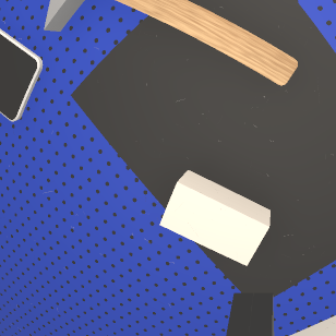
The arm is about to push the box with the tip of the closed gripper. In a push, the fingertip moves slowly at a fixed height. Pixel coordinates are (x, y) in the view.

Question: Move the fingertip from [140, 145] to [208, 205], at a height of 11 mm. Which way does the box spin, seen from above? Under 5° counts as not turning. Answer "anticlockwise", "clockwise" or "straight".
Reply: straight
